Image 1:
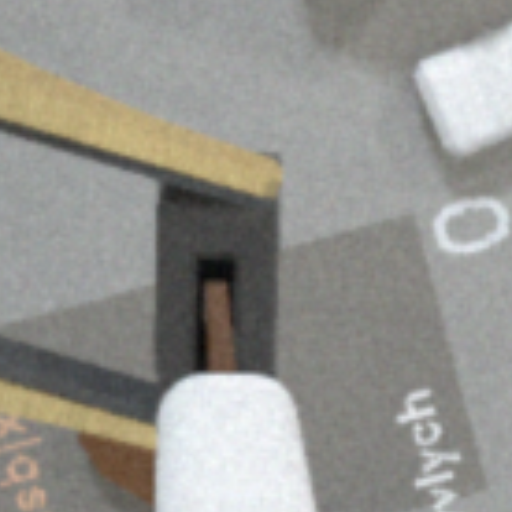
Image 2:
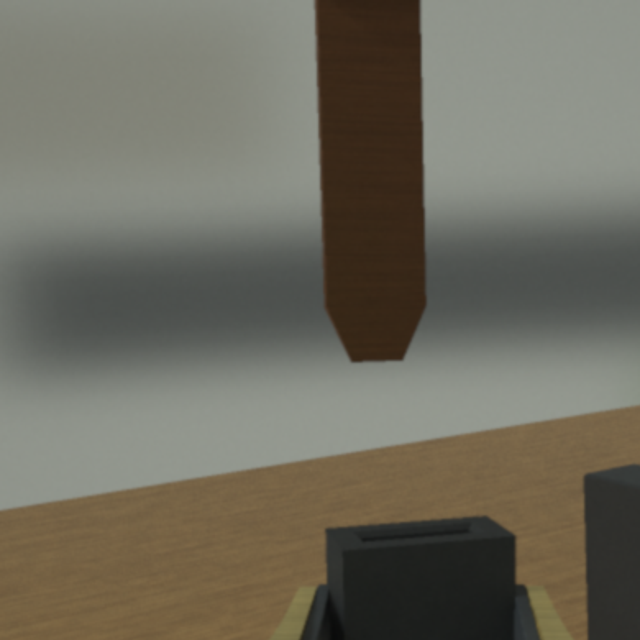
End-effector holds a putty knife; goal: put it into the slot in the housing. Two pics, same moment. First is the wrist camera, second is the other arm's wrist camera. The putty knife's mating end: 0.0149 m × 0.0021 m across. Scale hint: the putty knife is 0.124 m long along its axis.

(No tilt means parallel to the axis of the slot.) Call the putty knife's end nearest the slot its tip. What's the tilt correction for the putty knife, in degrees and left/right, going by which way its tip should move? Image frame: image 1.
2° right

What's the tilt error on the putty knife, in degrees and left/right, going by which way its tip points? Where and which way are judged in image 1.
2° left

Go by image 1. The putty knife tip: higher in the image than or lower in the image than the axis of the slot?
higher

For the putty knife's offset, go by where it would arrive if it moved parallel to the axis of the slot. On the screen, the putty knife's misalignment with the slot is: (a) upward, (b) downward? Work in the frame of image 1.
(a) upward
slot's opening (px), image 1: (214, 330)
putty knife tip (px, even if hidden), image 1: (214, 334)
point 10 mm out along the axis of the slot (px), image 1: (213, 350)
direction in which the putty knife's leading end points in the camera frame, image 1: [-0.05, -0.22, 0.97]
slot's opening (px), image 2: (419, 531)
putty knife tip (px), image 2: (377, 361)
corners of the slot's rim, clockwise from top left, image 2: (359, 532), (468, 523), (478, 531), (366, 540)
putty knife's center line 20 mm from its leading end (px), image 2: (373, 223)
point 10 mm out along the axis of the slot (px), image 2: (418, 467)
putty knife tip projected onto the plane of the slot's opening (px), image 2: (380, 534)
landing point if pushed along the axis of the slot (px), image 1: (217, 281)

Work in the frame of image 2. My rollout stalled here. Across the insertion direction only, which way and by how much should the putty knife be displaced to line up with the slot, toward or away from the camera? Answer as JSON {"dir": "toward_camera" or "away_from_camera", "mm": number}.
{"dir": "away_from_camera", "mm": 1.2}

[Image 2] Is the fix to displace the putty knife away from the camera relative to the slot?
Yes
